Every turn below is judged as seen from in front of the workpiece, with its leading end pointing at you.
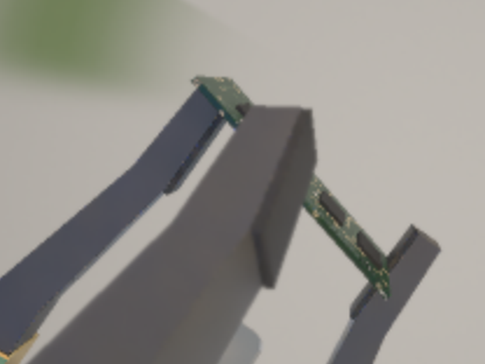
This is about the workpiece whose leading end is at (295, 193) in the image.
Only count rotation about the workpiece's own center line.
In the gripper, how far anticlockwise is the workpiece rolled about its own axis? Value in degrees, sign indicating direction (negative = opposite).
-14
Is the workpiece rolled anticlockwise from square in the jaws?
no
